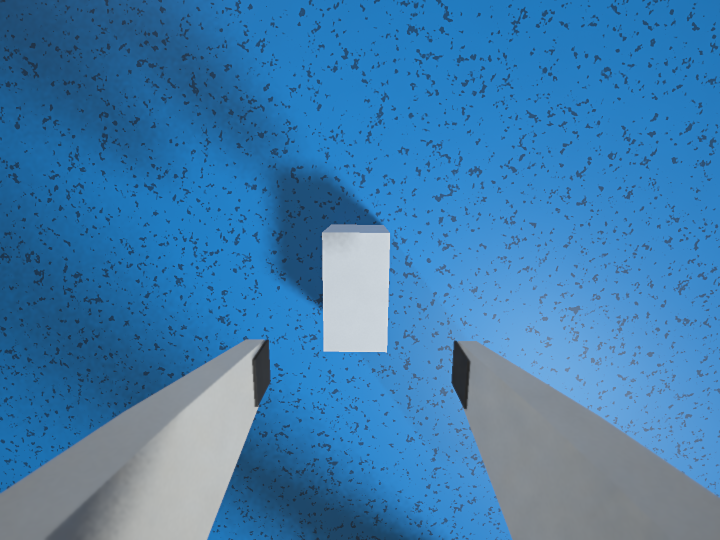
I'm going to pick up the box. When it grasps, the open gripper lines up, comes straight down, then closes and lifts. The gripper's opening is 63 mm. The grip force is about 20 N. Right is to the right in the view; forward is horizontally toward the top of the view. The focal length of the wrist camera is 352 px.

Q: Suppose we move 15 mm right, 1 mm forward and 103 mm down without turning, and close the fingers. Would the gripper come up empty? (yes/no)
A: yes

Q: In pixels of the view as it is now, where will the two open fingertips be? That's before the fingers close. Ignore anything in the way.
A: (335, 286) and (435, 286)

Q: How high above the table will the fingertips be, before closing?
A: 21 mm

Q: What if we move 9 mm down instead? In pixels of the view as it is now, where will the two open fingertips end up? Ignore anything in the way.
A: (276, 349) and (446, 350)

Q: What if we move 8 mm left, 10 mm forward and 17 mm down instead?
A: (260, 317) and (423, 319)

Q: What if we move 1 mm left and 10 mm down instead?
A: (274, 348) and (443, 349)

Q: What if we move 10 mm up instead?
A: (262, 374) and (460, 375)

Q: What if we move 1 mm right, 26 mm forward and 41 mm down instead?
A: (293, 263) and (435, 264)

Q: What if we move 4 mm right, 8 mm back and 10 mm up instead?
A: (276, 397) and (471, 399)

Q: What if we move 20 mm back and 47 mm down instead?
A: (296, 354) and (426, 355)

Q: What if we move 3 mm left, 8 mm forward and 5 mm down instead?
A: (265, 331) and (442, 333)
